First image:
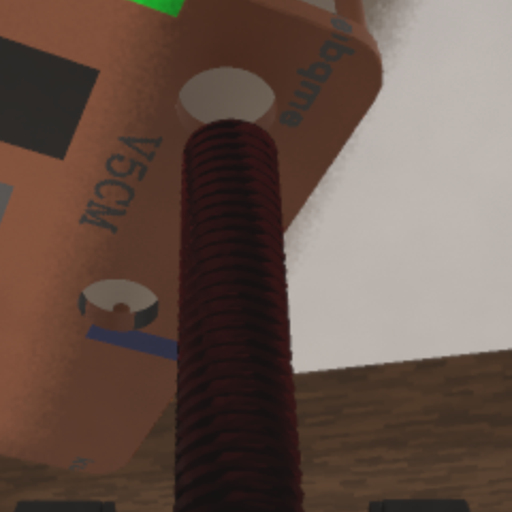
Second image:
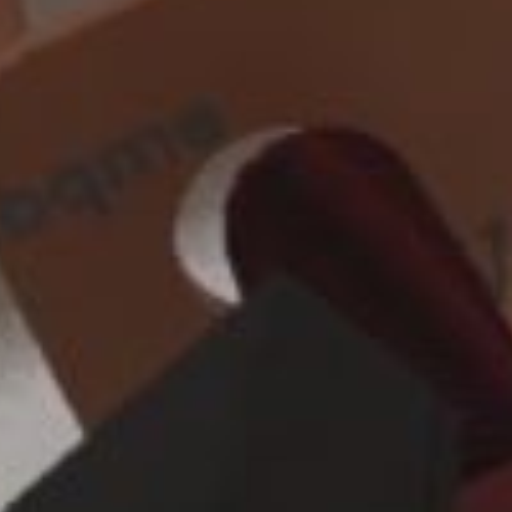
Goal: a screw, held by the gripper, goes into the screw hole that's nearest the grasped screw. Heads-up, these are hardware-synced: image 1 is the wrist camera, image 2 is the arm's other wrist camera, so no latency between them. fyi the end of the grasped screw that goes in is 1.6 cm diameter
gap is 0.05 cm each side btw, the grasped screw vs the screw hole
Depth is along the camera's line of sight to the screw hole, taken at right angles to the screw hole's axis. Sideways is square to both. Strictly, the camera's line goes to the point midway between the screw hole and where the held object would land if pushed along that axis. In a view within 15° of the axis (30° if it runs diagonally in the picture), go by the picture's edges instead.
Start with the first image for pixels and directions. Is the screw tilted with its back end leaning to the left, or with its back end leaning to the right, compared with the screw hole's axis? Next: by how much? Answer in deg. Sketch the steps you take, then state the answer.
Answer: Leading end at [229, 153]
50 mm back along its center line: [236, 411]
If it were straight, that would be at [227, 410]
The difference has a component of 9.0 px to the right
At about 7.79 px/mm, that's 9.0 / 7.79 = 1.2 mm
Its back end leans asin(1.2 / 50) = 1° that way, so its leading end points to the left
Answer: right, 1°
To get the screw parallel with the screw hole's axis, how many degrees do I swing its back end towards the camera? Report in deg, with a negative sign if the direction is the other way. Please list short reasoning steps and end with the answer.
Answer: Leading end at [229, 153]
50 mm back along its center line: [236, 411]
If it were straight, that would be at [227, 410]
The difference has a component of 0.2 px further from the camera
At about 4.36 px/mm, that's 0.2 / 4.36 = 0.0 mm
Its back end leans asin(0.0 / 50) = 0° that way
Answer: 0
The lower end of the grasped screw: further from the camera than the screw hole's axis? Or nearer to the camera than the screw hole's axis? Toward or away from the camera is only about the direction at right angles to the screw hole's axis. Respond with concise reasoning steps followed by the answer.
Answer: The first image: leading end at [229, 153], screw hole at [226, 108]
The second image: leading end at [322, 220], screw hole at [282, 230]
Let g be the gap along the axis, d the offset away from the first image's camera, and s the offset to the right in the first image
s ≈ 0.6 mm
In the first image it looks 7.3 mm out along the axis: 0.62 g + 0.78 d = 7.3
In the second image it looks 3.1 mm across the axis (right is positive): 0.91 d - 0.42 s = 3.1
Solving: g = 7.1 mm, d = 3.7 mm
Answer: further
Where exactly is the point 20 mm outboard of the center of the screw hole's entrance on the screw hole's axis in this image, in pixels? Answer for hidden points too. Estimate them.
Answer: [225, 190]
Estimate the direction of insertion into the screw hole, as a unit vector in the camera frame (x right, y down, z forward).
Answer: [0.00, -0.71, 0.71]
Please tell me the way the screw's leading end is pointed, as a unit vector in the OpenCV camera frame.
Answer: [-0.03, -0.71, 0.71]
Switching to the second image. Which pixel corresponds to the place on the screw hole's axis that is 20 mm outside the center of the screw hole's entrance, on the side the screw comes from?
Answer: [322, 322]
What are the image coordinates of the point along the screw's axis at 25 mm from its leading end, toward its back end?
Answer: [377, 338]
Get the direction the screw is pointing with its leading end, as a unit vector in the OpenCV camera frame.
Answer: [-0.23, -0.15, 0.96]
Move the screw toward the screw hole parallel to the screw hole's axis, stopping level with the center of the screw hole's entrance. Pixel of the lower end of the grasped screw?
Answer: [308, 191]
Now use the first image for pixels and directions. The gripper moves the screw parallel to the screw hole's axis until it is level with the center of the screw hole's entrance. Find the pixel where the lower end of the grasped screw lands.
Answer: [230, 125]
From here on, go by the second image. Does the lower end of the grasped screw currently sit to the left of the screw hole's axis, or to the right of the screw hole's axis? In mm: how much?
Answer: right, 3.1 mm
